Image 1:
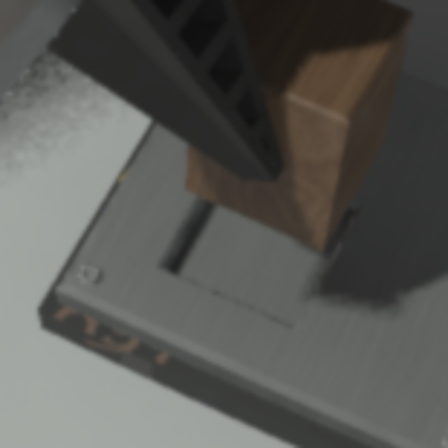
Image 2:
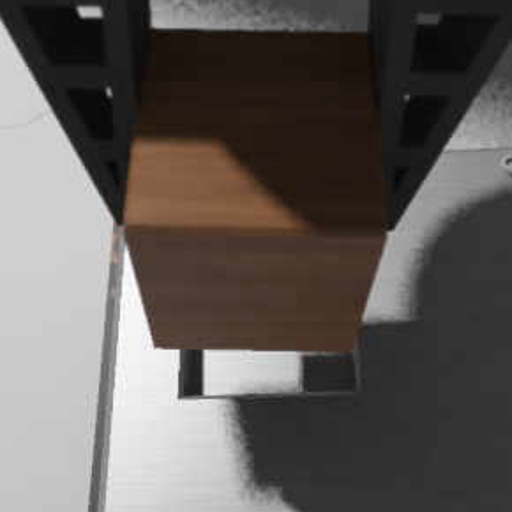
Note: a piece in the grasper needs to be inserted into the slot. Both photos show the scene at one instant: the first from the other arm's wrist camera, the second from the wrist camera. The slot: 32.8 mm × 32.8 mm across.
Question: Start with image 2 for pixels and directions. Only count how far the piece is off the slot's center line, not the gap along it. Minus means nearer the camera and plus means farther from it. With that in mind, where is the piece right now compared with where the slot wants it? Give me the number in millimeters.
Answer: -3.8 mm
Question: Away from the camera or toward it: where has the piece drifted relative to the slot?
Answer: Toward it
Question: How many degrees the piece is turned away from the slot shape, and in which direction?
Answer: 2° clockwise
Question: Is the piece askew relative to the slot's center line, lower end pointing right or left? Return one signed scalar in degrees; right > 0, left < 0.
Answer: -6
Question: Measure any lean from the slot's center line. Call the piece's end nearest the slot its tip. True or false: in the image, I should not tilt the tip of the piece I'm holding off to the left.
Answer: True
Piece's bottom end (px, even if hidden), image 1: (285, 168)
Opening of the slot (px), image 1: (260, 236)
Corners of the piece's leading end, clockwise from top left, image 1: (253, 93), (378, 146), (320, 249), (190, 191)
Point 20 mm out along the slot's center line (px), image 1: (265, 192)
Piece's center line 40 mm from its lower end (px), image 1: (305, 37)
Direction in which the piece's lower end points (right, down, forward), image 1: [-0.03, 0.59, 0.81]
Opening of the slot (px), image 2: (267, 308)
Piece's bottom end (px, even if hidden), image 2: (254, 261)
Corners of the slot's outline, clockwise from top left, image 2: (188, 236), (345, 229), (356, 389), (182, 394)
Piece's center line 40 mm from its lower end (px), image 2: (257, 128)
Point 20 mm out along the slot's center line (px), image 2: (259, 269)
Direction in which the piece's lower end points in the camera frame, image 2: [-0.01, 0.55, 0.84]
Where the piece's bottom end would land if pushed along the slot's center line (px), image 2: (268, 326)
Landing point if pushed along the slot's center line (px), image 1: (275, 242)
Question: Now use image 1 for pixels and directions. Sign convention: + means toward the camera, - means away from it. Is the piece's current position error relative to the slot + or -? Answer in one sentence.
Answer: The error is +.
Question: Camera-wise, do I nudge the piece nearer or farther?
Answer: farther
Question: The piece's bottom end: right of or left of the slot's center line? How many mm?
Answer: Right, 3.6 mm
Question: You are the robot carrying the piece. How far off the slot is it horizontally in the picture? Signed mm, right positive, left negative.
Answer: +3.6 mm
